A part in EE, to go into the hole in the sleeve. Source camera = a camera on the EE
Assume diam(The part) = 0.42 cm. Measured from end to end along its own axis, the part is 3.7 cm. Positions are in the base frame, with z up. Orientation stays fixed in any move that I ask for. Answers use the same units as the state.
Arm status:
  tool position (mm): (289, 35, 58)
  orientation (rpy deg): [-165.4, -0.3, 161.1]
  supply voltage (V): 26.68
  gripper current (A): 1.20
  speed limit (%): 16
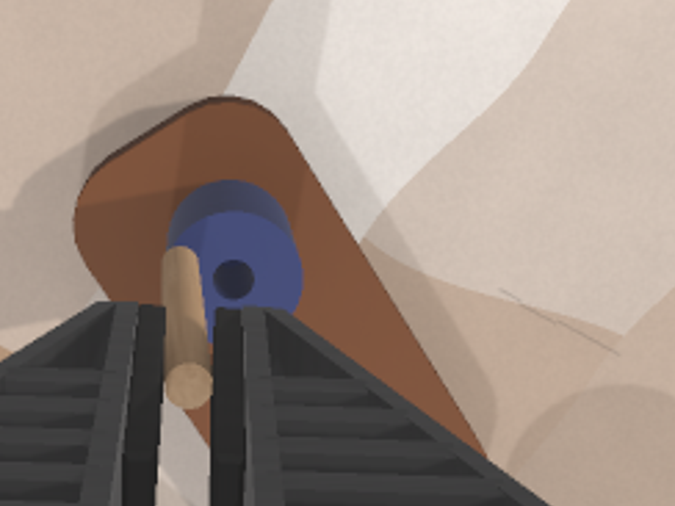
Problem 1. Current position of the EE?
(289, 35, 58)
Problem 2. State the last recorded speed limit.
16%
